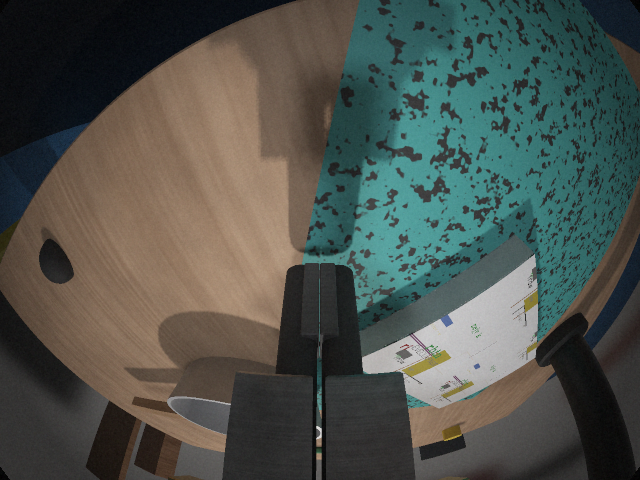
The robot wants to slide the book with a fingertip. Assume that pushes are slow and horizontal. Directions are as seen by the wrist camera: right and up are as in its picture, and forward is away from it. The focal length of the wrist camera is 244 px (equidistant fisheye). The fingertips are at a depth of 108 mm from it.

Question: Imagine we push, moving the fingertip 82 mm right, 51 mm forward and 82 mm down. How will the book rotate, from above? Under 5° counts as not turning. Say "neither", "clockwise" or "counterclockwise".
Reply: counterclockwise

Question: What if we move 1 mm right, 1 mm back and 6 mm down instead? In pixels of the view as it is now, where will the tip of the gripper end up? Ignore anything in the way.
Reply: (322, 293)

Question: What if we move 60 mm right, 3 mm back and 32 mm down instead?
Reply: (439, 339)
